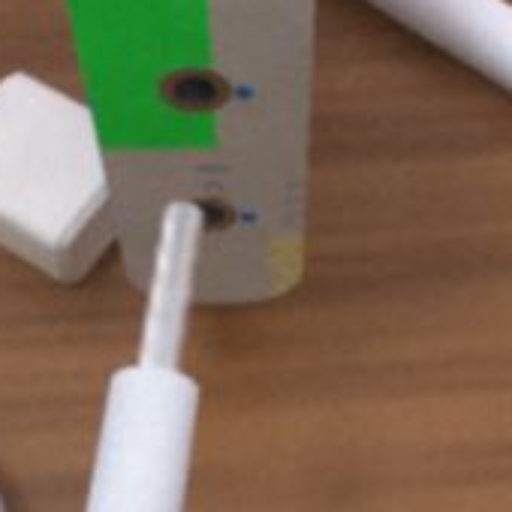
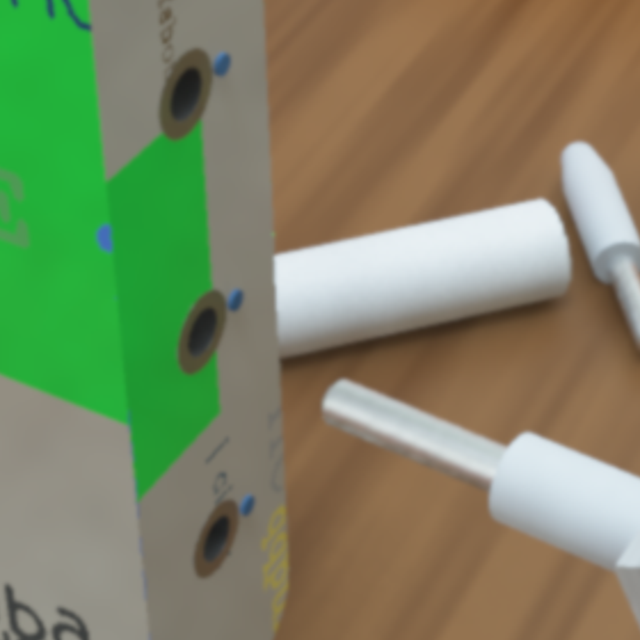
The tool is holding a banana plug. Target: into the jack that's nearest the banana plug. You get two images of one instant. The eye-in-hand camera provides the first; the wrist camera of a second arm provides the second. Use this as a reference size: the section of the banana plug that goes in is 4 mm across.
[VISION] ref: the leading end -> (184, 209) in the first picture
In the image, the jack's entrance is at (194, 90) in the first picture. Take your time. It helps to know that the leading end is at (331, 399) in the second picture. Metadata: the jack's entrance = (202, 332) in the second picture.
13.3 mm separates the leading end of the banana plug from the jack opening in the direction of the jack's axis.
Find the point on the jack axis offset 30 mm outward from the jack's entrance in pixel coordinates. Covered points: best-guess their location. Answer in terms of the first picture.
(179, 368)
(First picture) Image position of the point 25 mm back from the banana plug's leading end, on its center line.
(141, 468)
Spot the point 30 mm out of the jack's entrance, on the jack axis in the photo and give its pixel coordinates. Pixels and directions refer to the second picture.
(512, 447)
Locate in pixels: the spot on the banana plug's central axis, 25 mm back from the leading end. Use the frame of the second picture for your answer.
(589, 509)
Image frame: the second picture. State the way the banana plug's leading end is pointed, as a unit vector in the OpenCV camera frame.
[-0.82, -0.29, 0.50]
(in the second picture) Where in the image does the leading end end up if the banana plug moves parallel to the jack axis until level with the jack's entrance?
(199, 349)
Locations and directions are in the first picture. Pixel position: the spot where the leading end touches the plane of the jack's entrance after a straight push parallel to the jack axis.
(190, 99)
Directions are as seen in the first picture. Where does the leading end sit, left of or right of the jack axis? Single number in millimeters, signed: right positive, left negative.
-0.4
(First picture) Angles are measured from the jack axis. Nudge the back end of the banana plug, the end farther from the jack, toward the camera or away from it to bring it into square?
Away from it
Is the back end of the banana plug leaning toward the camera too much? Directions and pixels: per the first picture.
Yes
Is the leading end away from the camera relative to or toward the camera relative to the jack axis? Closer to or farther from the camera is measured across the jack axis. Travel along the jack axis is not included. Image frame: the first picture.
Away
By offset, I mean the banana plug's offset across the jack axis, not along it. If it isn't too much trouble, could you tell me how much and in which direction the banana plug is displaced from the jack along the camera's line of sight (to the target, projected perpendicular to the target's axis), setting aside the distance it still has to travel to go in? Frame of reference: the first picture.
1.7 mm away from the camera
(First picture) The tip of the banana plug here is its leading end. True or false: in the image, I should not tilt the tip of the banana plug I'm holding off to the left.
False
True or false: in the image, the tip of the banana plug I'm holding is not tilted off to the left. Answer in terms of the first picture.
True
